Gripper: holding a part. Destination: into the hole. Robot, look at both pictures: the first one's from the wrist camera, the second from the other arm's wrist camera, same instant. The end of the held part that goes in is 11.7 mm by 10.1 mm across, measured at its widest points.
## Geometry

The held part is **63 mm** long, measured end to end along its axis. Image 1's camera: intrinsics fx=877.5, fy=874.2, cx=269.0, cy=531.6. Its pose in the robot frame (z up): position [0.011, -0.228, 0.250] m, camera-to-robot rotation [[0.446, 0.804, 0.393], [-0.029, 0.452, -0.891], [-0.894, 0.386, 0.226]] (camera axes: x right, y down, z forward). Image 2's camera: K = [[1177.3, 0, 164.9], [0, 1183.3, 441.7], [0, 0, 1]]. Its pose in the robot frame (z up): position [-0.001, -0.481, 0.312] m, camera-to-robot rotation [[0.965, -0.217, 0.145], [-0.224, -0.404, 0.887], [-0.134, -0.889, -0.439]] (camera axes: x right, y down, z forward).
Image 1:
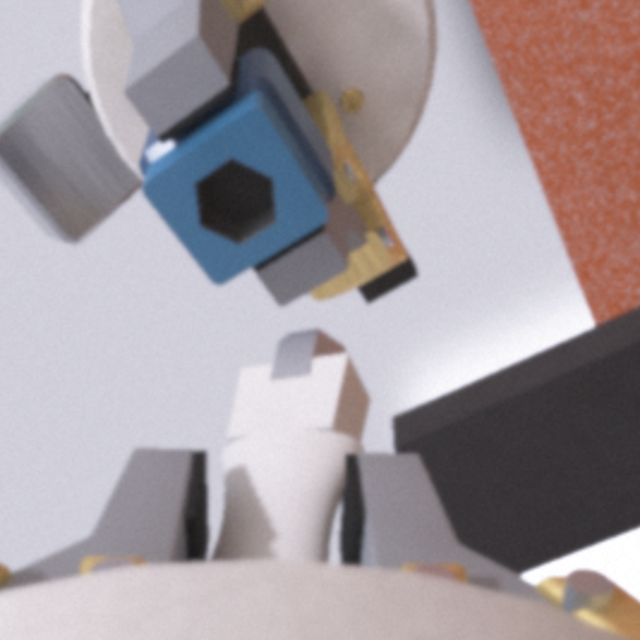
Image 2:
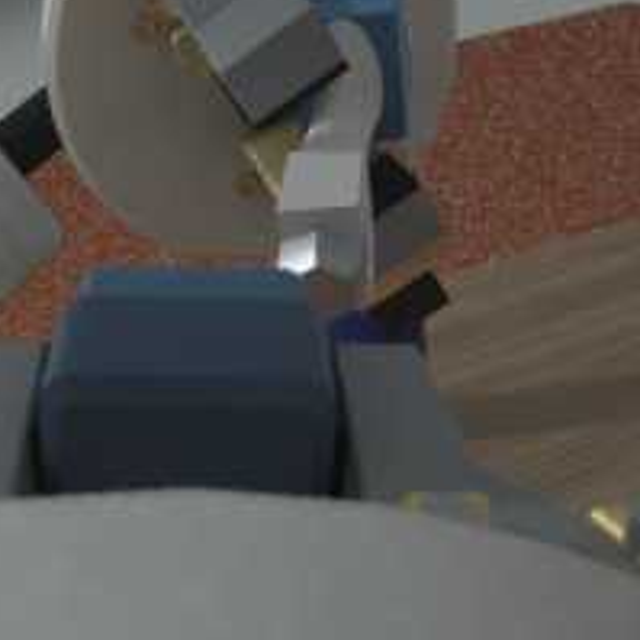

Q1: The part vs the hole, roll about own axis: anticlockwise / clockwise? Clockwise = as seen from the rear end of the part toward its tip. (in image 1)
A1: clockwise
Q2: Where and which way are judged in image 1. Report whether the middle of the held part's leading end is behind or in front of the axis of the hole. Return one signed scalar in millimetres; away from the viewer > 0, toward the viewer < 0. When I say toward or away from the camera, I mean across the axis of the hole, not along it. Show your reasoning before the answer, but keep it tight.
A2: Image 1: tip at (313, 349), hole at (236, 203)
Image 2: tip at (320, 294), hole at (192, 371)
Let g be the gap along the axis, d the offset away from image 1's camera, and s the offset to the right in image 1
s ≈ 12.2 mm
In image 1 it looks 18.4 mm out along the axis: 0.42 g + 0.9 d - 0.09 s = 18.4
In image 2 it looks 14.9 mm across the axis (right is positive): 0.8 d + 0.6 s = 14.9
Solving: g = 26.1 mm, d = 9.5 mm
Answer: 9.5
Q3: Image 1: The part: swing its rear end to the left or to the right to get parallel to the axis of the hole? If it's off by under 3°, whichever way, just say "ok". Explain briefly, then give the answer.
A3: Tip at (313, 349)
30 mm back along its center line: (275, 528)
If it were straight, that would be at (318, 489)
The difference has a component of 40.3 px to the left
At about 8.1 px/mm, that's 40.3 / 8.1 = 5.0 mm
Its rear end leans asin(5.0 / 30) = 10° that way, so its tip points to the right
Answer: right
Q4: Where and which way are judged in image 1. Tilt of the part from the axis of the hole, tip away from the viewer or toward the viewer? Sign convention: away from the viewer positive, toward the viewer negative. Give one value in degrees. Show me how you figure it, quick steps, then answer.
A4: If it were straight, the part would be seen about 33° from end-on
It's seen about 49° from end-on
Its rear end leans 49 - 33 = 16° away from the viewer, so its tip points toward the viewer
Answer: -16
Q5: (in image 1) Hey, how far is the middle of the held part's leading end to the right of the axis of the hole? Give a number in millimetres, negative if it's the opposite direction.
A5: 12.2
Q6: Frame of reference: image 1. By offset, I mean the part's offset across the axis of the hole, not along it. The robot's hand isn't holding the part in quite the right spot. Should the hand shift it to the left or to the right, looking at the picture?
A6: It should shift it to the left.
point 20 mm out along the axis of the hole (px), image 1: (229, 265)
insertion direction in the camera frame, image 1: [0.02, -0.71, 0.71]
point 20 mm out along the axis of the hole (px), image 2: (196, 281)
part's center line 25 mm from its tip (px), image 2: (336, 164)
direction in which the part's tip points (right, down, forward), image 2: [-0.17, 0.77, -0.62]
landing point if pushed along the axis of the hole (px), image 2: (337, 413)
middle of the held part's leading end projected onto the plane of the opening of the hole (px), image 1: (310, 260)
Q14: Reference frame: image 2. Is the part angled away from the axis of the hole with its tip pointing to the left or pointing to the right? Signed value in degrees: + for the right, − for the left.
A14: -9
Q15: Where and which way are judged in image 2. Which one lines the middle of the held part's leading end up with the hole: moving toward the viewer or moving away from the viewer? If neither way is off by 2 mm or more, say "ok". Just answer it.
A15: toward
